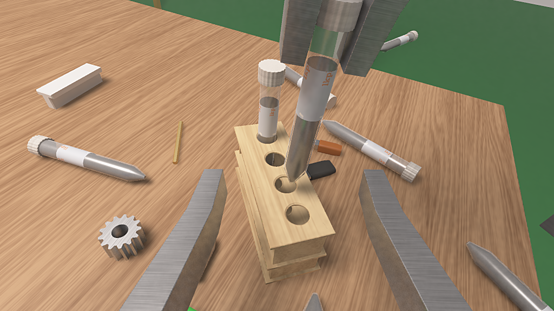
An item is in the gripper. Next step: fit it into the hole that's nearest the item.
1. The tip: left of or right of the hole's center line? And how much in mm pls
Right, 3.4 mm
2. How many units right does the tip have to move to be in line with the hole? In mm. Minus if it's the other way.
-3.4
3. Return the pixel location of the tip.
(291, 181)
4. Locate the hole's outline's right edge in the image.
(296, 185)
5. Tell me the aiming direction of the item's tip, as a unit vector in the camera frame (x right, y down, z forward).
[-0.13, 0.71, 0.69]
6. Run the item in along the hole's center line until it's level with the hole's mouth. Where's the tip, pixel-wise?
(290, 190)
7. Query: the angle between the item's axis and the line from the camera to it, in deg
42°
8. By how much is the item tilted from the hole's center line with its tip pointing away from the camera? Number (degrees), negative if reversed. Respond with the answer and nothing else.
-1
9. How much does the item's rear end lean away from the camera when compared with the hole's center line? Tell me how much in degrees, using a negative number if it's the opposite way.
+1
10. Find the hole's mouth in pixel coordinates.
(285, 183)
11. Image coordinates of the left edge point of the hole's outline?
(275, 181)
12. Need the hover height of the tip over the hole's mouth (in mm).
9.2 mm
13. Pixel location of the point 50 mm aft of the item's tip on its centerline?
(308, 117)
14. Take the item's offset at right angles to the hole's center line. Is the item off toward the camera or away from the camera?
toward the camera
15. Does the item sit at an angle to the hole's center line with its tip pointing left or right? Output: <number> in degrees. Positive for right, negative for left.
-3
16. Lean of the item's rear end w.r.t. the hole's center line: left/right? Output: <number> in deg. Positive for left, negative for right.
-3
